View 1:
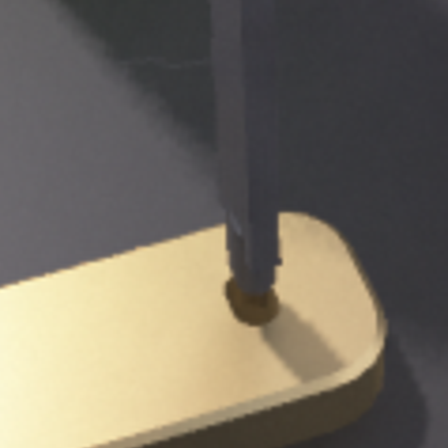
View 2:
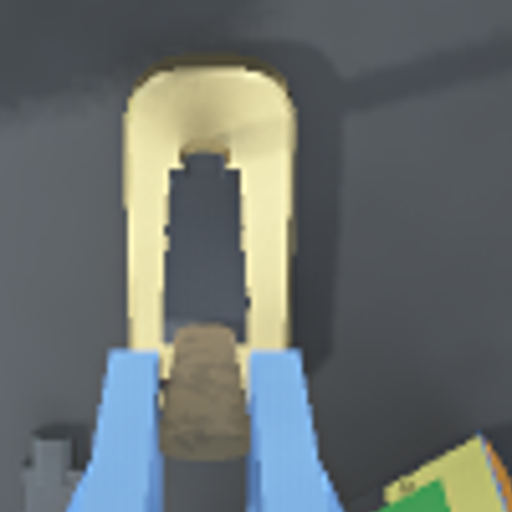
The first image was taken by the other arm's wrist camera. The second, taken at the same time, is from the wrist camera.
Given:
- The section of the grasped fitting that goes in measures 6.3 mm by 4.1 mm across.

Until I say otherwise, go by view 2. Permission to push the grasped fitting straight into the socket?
Yes. It's lined up and straight, so guide it straight in.
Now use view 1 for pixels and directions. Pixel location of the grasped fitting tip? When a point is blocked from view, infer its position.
(251, 271)
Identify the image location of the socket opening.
(251, 297)
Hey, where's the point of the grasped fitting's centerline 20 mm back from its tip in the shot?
(246, 130)
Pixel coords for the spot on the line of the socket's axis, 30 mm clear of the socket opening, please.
(243, 85)
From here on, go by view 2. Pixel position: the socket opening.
(204, 156)
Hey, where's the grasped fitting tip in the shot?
(204, 165)
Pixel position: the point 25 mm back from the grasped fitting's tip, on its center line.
(204, 237)
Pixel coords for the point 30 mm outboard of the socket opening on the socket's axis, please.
(204, 240)
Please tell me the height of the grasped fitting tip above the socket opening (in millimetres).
4.2
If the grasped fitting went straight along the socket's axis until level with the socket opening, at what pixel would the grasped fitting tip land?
(204, 155)
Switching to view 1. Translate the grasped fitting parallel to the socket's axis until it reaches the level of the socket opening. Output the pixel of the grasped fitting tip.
(252, 297)
